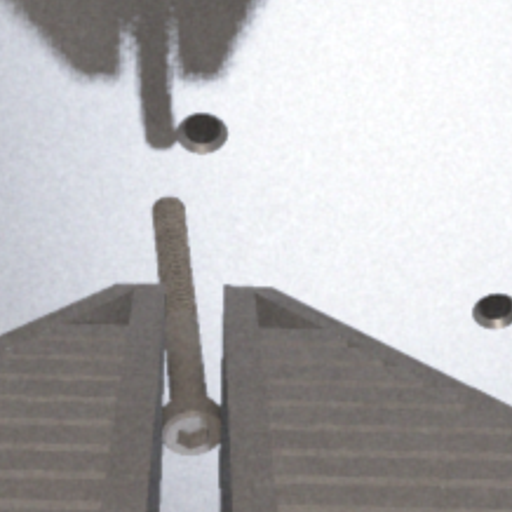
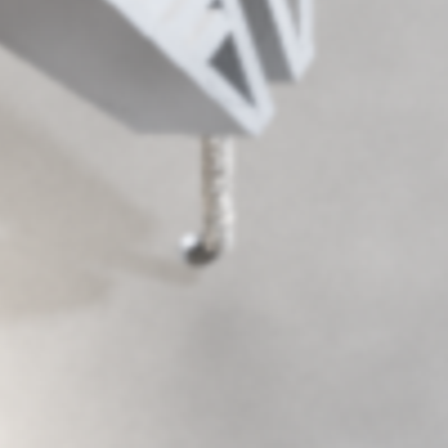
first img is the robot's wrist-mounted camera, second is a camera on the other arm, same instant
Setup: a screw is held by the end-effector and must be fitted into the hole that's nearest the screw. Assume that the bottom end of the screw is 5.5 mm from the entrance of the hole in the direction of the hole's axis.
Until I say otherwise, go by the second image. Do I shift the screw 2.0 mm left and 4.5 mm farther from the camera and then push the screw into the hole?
No. Swing the screw's back end 2.8 degrees left and 4.7 degrees closer to the camera, pivoting on its tip. Then make that move, and guide it straight in.
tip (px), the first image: [168, 208]
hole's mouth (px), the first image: [202, 133]
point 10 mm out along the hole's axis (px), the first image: [200, 204]
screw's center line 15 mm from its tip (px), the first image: [180, 326]
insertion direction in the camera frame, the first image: [0.01, -0.54, 0.84]
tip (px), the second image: [218, 242]
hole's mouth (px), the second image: [199, 249]
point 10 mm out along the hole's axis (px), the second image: [192, 182]
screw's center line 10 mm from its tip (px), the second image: [216, 167]
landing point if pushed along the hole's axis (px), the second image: [221, 279]
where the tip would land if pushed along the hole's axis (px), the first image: [169, 169]
